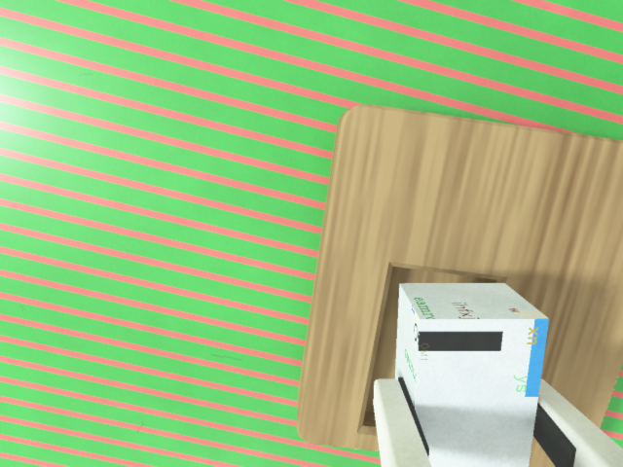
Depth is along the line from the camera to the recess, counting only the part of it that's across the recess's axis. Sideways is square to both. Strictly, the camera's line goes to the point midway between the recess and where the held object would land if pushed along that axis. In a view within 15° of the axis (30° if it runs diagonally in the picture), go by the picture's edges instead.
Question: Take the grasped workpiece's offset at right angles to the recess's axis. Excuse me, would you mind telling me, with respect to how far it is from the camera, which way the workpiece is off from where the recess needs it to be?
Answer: Too near the camera
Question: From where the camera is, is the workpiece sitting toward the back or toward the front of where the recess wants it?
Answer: front
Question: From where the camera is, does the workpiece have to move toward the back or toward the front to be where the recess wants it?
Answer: back
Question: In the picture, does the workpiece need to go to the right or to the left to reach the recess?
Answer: It needs to go to the left.
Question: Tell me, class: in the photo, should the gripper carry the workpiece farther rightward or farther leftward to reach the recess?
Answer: It should carry it farther leftward.
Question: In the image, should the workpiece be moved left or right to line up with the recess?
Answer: Left
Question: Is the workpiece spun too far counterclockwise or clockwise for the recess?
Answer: Counterclockwise
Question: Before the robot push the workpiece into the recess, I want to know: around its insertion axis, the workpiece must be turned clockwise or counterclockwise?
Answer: Clockwise
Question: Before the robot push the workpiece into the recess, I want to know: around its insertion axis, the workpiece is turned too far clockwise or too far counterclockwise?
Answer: Too far counterclockwise
